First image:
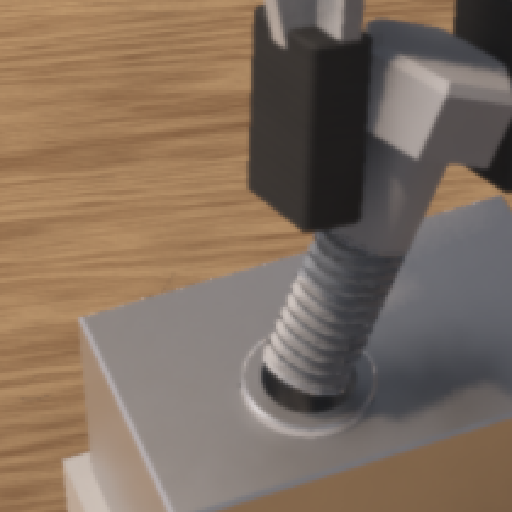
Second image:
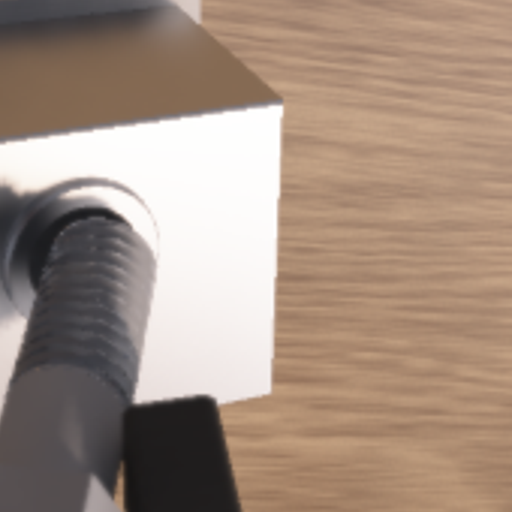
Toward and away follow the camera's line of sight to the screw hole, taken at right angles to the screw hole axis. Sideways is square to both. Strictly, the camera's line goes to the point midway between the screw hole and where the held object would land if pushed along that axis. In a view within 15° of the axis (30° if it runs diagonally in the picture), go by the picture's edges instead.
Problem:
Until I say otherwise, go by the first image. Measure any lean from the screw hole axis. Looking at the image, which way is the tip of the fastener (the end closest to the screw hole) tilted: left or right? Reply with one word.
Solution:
left
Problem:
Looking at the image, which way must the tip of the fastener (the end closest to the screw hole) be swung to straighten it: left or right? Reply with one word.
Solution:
right
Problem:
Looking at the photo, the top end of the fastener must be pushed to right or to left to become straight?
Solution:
left
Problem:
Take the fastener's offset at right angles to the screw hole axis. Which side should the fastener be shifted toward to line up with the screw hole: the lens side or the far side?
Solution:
the far side
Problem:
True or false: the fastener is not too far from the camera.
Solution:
True
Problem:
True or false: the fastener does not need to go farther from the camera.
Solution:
False
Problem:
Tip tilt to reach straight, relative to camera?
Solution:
22° away from the camera.
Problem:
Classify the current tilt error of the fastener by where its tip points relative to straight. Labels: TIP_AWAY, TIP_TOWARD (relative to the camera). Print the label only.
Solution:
TIP_TOWARD
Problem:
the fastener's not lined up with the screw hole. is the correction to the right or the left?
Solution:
to the right
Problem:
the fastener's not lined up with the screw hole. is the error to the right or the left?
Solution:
to the left
